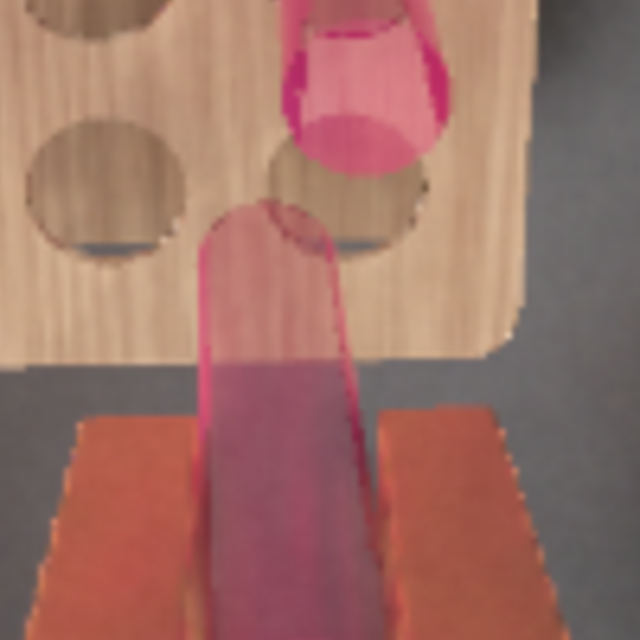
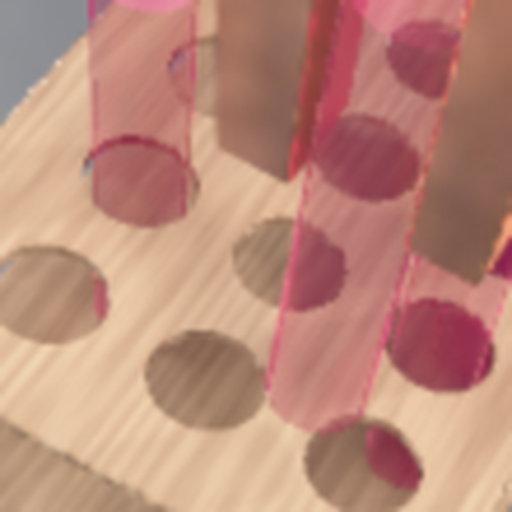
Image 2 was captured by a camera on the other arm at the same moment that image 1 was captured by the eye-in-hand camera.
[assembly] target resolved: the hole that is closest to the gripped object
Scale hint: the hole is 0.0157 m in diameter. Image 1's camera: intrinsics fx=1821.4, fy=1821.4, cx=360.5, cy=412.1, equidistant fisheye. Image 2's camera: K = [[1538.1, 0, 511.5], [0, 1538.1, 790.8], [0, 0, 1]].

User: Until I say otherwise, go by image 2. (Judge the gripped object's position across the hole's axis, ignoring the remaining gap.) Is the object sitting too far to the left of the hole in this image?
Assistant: Yes
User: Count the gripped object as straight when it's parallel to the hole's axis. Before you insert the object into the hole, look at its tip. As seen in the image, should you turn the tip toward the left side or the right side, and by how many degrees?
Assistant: The right side, 2 degrees
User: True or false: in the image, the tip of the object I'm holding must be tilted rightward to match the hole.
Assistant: True
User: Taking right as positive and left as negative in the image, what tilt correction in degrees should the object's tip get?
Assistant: 2°
